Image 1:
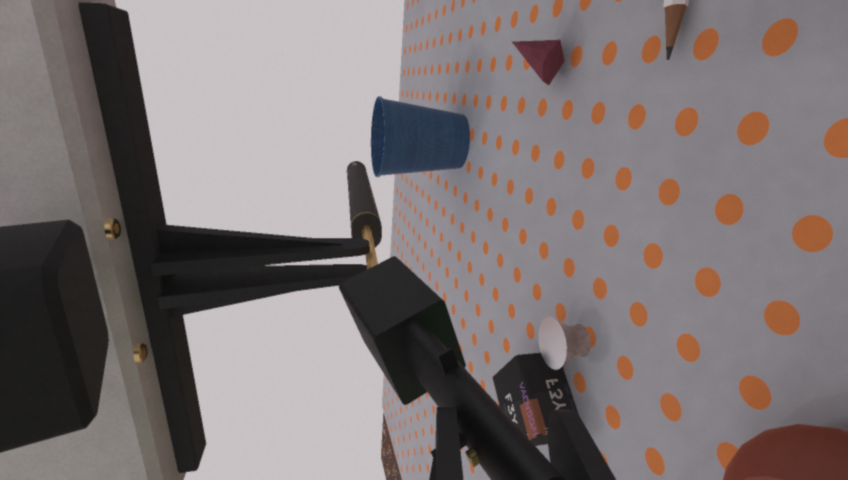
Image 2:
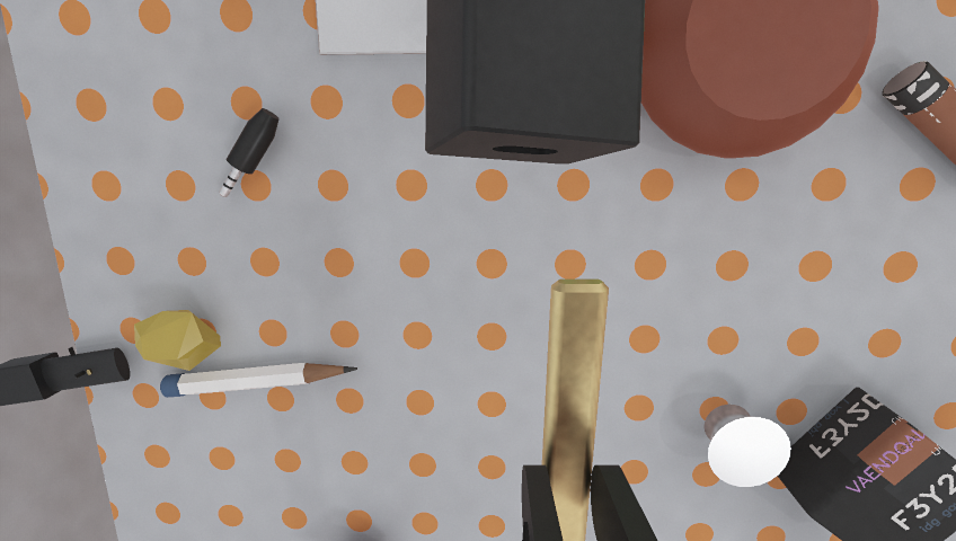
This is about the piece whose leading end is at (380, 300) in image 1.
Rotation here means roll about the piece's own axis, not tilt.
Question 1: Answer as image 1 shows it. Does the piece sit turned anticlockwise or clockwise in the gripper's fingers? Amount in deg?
anticlockwise, 19.1 degrees
